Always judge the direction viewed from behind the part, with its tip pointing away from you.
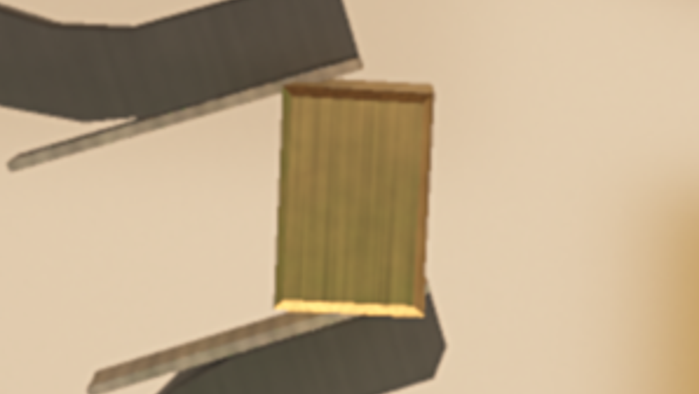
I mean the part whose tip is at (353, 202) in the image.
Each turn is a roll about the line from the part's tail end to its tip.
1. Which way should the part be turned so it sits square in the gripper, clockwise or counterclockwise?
clockwise

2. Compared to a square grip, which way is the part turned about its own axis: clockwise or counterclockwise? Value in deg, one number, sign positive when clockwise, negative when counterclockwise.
-19
